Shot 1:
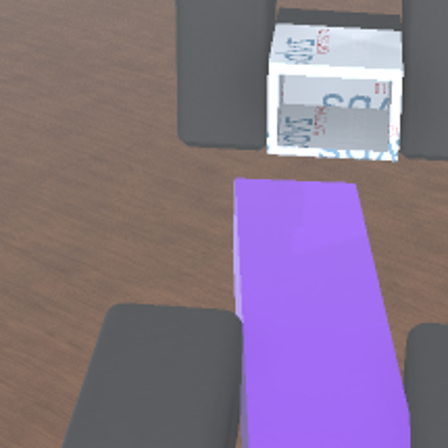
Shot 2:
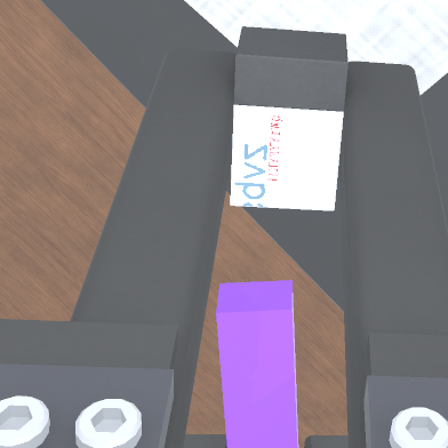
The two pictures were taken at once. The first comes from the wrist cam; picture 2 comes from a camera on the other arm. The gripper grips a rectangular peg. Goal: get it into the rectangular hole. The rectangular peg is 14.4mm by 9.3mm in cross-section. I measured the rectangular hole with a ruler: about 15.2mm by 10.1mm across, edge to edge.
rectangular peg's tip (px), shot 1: (293, 217)
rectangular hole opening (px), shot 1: (334, 113)
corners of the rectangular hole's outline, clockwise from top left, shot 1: (278, 73), (392, 80), (388, 152), (276, 146)
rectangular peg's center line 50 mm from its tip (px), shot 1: (319, 409)
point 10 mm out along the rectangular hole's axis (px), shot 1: (332, 138)
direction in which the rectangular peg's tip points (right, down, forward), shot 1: [-0.15, -0.47, 0.87]
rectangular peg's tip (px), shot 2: (255, 296)
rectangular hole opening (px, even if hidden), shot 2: (283, 190)
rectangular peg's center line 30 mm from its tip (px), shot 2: (262, 412)
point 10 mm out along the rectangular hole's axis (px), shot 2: (280, 236)
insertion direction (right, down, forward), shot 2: [0.11, -0.90, -0.43]
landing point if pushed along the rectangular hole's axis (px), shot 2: (261, 176)
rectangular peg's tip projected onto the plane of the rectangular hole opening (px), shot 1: (302, 142)
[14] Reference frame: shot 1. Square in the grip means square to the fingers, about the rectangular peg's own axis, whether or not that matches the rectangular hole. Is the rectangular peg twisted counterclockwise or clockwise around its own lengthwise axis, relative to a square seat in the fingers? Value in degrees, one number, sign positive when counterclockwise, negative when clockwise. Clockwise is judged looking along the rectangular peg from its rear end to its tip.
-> 0
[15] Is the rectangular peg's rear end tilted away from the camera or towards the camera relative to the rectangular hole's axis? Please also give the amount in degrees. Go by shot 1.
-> towards, 1°
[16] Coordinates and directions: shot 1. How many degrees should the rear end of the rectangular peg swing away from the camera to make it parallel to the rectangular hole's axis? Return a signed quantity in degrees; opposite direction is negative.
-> +1
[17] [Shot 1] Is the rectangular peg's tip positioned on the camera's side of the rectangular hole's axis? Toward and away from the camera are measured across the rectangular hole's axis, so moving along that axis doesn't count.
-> no
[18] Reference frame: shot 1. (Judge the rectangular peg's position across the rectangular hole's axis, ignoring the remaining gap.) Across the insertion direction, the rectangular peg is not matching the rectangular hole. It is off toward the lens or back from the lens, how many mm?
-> Back from the lens, 5 mm.
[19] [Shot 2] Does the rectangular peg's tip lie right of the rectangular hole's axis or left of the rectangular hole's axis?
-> left
